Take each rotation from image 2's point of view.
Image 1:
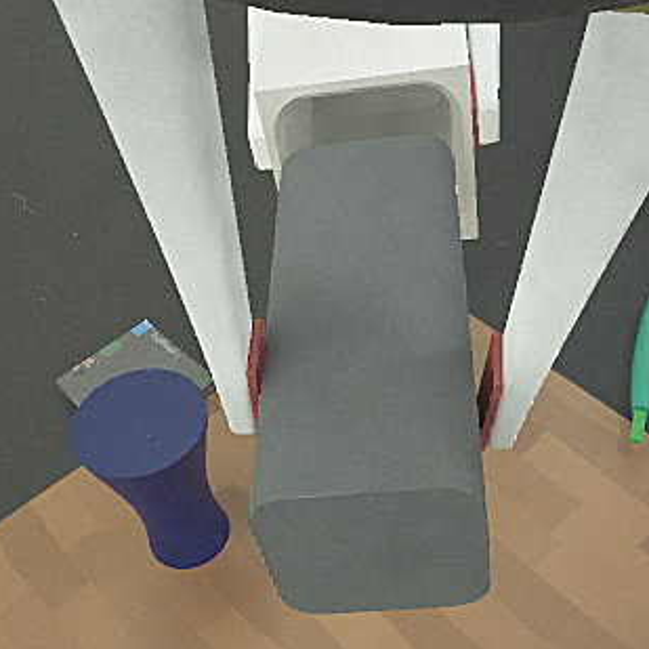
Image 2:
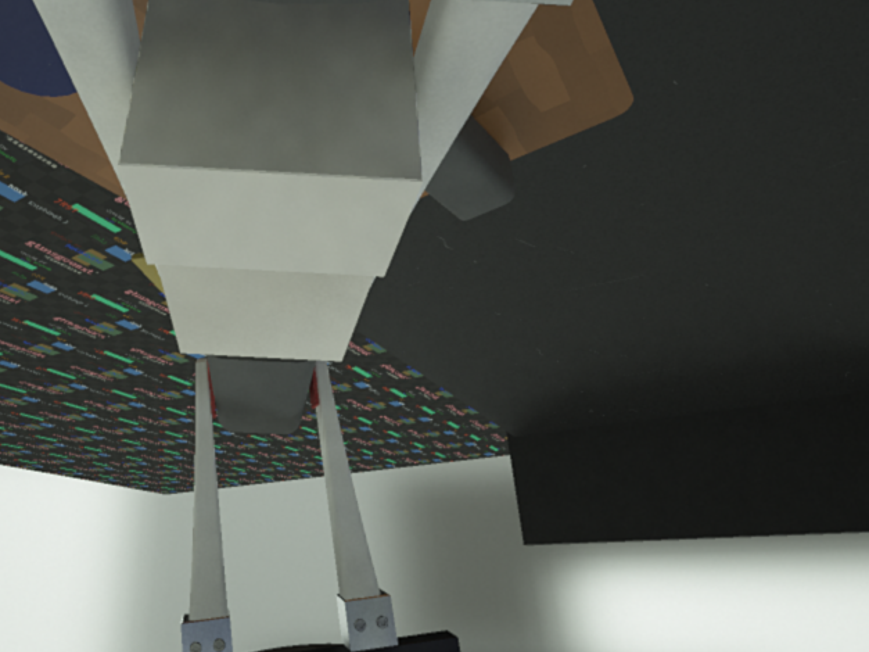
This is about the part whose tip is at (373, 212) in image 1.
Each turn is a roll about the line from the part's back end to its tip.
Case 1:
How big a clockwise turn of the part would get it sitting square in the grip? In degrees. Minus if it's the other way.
-9
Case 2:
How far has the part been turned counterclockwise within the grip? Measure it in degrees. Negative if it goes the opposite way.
-9
